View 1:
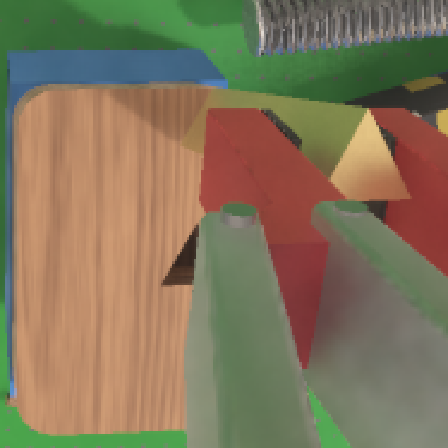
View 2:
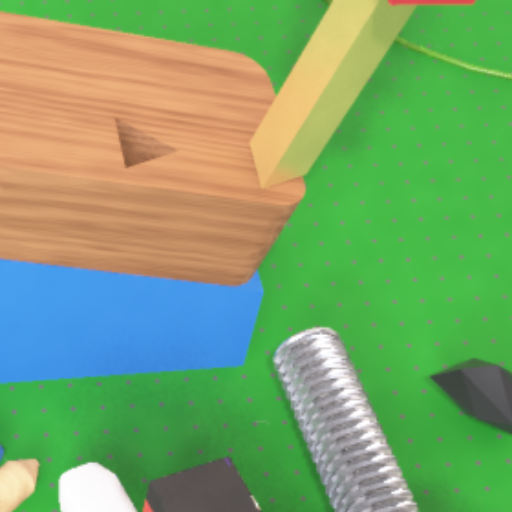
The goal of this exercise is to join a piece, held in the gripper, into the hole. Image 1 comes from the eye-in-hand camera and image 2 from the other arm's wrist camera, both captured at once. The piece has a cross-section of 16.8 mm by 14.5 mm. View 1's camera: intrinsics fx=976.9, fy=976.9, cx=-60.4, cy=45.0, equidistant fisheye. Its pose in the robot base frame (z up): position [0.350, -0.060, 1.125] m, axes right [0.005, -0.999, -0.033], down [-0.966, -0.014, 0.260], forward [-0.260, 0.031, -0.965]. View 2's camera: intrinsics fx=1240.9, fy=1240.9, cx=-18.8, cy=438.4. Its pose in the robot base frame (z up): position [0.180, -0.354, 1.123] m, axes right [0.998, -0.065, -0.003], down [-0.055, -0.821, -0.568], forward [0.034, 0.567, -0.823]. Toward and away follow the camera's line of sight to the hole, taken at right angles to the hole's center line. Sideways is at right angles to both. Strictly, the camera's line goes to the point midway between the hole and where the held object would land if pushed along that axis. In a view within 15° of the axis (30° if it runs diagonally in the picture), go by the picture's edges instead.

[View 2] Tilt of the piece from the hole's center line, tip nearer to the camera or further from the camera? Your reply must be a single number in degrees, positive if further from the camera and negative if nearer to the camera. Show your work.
Tip at (272, 168)
50 mm back along its center line: (372, 8)
If it were straight, that would be at (369, 4)
The difference has a component of 1.9 px nearer to the camera
At about 2.23 px/mm, that's 1.9 / 2.23 = 0.9 mm
Its tail end leans asin(0.9 / 50) = 1° that way, so its tip points further from the camera
So: 1
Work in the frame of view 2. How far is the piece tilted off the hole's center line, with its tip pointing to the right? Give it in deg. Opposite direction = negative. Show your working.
Tip at (272, 168)
50 mm back along its center line: (372, 8)
If it were straight, that would be at (369, 4)
The difference has a component of 3.8 px to the right
At about 4.46 px/mm, that's 3.8 / 4.46 = 0.9 mm
Its tail end leans asin(0.9 / 50) = 1° that way, so its tip points to the left
So: -1
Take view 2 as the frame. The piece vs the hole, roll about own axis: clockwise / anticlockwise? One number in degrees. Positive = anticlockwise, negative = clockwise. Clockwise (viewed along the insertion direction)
-1
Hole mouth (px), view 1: (195, 264)
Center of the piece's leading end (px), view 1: (212, 125)
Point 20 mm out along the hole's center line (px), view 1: (214, 282)
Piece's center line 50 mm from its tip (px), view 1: (277, 144)
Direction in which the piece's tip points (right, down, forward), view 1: [0.01, 0.01, 1.00]
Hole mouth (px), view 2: (139, 145)
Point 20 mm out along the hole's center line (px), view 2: (169, 82)
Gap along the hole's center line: 1.6 mm
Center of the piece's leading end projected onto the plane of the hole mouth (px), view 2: (269, 172)
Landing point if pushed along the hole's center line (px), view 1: (211, 125)
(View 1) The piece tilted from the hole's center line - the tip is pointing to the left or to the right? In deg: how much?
Left, 1 degree
